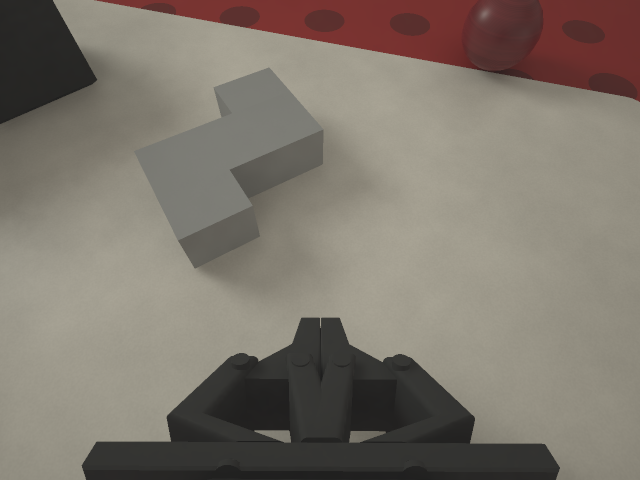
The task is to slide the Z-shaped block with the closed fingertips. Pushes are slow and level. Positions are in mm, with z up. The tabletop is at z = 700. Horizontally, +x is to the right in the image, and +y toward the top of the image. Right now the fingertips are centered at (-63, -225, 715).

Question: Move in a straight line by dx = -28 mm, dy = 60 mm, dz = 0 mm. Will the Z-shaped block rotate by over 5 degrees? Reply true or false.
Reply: false

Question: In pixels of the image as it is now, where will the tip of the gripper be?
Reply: (251, 191)

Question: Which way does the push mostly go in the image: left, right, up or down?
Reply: up

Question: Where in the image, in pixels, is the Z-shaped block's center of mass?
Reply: (235, 158)
